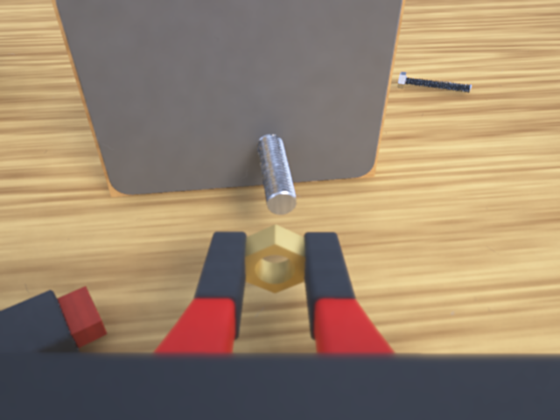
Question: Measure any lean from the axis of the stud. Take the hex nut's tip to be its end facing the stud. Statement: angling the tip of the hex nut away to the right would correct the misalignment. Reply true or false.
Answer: false
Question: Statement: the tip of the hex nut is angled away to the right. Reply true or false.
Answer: true
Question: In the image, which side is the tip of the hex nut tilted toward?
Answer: Right
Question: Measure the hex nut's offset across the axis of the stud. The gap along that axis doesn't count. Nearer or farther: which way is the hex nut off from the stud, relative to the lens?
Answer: Nearer
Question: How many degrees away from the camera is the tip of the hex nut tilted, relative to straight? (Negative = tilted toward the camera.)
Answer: 6°
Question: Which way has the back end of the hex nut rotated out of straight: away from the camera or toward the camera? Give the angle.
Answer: Toward the camera, 6°
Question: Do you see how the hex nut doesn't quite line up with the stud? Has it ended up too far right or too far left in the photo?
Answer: It's ended up too far left.
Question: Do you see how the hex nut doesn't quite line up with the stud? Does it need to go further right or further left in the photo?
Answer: It needs to go further right.
